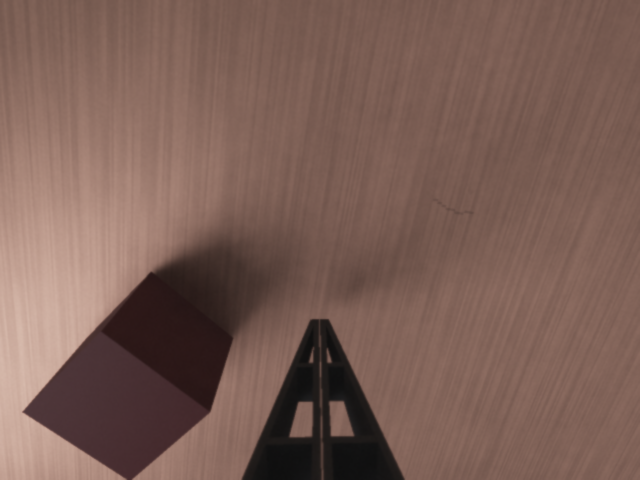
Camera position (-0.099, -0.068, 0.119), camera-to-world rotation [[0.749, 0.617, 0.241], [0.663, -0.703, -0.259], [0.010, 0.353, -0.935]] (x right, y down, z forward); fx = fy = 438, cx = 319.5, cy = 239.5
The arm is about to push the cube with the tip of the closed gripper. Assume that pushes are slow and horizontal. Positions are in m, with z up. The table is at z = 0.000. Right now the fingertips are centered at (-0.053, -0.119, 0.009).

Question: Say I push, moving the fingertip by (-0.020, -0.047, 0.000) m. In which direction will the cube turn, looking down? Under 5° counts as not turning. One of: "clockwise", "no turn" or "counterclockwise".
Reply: clockwise

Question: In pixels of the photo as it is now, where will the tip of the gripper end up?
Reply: (167, 390)

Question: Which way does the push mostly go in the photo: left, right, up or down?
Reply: left

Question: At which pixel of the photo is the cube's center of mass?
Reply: (141, 370)

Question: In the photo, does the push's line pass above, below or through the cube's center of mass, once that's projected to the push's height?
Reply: Below it
